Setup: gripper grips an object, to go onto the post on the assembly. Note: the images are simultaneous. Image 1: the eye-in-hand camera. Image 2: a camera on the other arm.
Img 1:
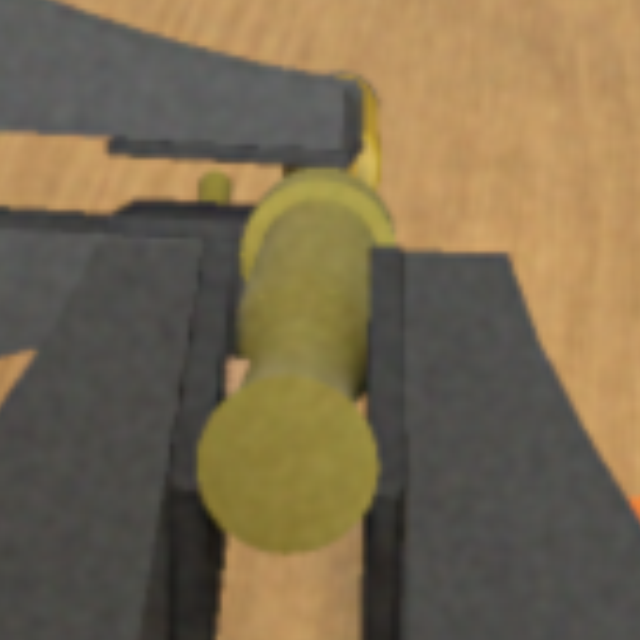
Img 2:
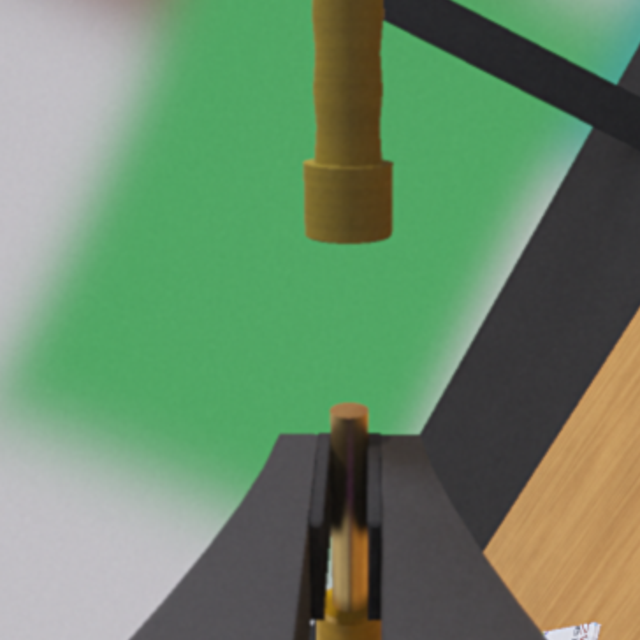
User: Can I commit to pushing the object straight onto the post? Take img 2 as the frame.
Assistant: Yes. It's lined up and straight, so slide it straight on.
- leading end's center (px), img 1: (321, 240)
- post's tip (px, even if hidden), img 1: (327, 203)
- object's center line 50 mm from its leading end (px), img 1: (306, 340)
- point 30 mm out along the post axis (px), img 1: (321, 243)
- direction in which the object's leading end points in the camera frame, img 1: [0.02, -0.01, 1.00]
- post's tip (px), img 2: (349, 410)
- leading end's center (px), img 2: (348, 235)
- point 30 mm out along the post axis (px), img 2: (348, 222)
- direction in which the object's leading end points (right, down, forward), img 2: [-0.01, 0.95, 0.32]
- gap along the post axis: 28.0 mm
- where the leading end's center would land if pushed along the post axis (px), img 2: (349, 410)
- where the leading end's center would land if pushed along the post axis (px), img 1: (327, 203)
